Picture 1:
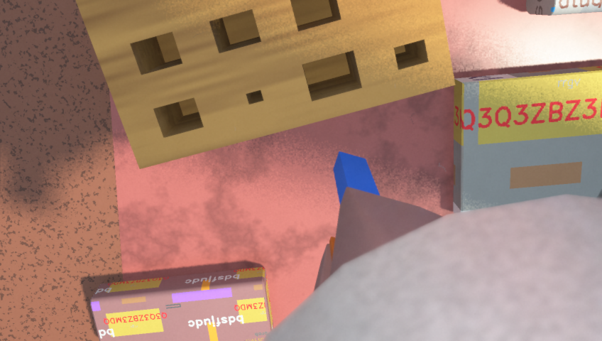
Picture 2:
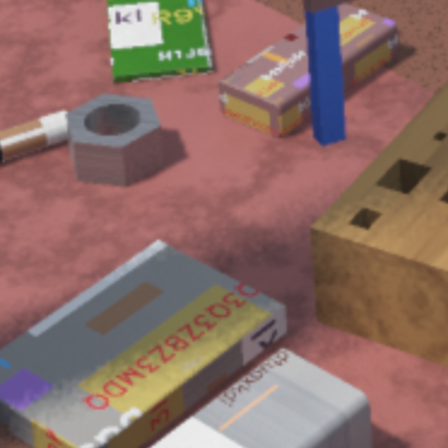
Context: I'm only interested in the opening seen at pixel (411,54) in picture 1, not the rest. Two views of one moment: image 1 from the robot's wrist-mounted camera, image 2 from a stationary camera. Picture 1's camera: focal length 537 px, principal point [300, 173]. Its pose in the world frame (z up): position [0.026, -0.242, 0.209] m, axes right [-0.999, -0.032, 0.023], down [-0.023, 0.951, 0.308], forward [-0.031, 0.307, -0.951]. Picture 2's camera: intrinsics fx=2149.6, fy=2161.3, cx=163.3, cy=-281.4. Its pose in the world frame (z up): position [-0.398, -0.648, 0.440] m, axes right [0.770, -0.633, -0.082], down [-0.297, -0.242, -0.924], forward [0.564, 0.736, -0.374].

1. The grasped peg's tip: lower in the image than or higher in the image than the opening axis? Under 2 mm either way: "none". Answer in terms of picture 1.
Lower

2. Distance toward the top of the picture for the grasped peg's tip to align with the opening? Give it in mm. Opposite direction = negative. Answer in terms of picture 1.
+34

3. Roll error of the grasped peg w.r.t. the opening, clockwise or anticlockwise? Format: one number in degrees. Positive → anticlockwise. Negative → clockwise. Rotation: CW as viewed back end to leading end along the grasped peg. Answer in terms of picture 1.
-31

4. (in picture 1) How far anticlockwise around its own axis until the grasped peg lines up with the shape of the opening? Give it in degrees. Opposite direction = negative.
+31

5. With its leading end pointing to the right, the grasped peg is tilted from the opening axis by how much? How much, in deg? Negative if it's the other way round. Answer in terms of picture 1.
+1

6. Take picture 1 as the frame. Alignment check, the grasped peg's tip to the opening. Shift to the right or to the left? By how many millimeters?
Right, 19 mm
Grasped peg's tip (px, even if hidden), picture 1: [349, 163]
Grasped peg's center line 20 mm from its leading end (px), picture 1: [355, 184]
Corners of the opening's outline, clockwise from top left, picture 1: [393, 47], [424, 39], [428, 61], [398, 69]
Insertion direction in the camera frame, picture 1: [-0.02, -0.31, 0.95]
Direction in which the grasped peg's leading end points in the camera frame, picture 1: [0.00, -0.33, 0.95]
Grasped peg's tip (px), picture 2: [329, 139]
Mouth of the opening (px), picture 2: [365, 218]
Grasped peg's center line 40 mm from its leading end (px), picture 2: [323, 32]
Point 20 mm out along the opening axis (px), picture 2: [362, 164]
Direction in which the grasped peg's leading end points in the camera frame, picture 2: [0.08, 0.93, 0.35]
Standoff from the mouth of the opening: 5 mm
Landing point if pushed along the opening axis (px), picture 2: [330, 151]
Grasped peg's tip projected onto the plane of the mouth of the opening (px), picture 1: [347, 159]

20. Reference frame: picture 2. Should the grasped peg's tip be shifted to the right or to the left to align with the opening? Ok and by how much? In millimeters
Right, 10 mm

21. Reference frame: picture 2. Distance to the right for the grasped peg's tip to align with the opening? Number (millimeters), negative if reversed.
+10

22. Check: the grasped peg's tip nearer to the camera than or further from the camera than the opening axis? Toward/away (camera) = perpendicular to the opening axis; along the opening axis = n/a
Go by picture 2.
Further

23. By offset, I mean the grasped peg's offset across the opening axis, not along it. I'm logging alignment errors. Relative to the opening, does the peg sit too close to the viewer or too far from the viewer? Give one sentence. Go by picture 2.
It sits too far from the viewer.
